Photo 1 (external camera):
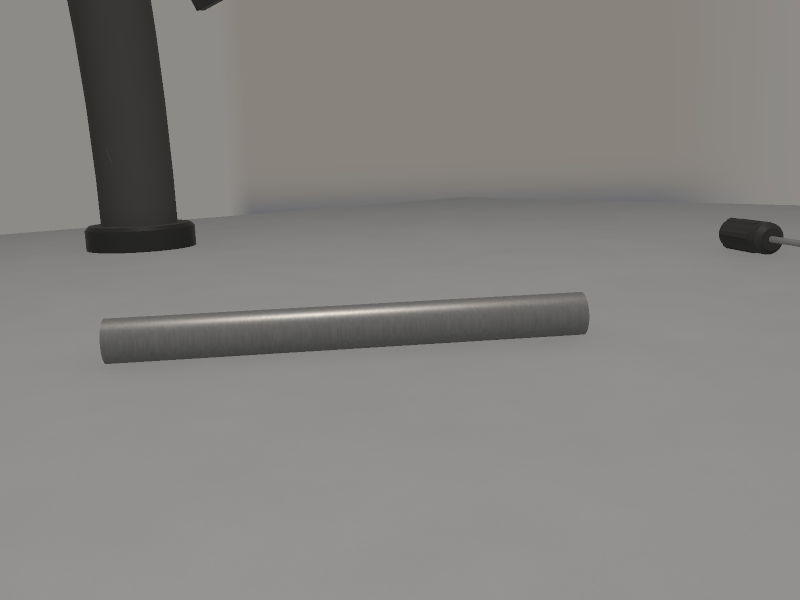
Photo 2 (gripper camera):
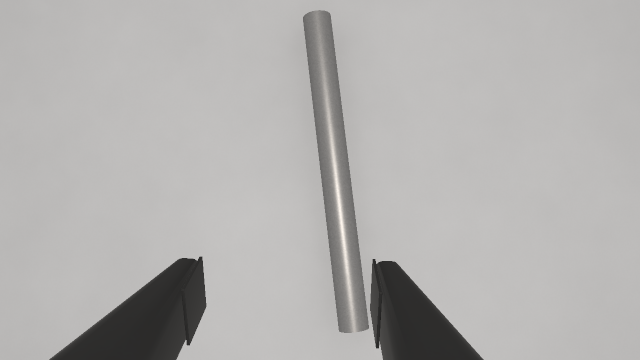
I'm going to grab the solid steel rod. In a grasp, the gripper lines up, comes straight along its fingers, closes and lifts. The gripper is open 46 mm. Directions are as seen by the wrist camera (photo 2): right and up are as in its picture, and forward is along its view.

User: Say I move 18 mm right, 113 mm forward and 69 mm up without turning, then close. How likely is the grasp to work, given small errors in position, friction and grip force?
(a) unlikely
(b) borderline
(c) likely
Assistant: a

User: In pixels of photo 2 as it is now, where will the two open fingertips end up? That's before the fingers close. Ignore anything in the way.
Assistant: (293, 101) and (381, 102)

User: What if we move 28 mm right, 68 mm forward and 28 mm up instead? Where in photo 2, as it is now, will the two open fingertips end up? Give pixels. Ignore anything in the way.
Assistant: (311, 180) and (420, 182)

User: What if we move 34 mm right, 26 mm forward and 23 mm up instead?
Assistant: (325, 195) and (463, 196)

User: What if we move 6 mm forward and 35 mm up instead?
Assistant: (210, 156) and (368, 158)

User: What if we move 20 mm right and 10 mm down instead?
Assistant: (276, 318) and (443, 320)

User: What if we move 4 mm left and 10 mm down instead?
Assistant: (190, 319) and (356, 321)

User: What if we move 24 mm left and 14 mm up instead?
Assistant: (117, 230) and (283, 232)

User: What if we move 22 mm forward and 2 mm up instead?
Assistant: (221, 260) and (363, 262)

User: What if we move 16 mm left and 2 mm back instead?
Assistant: (144, 283) and (313, 286)
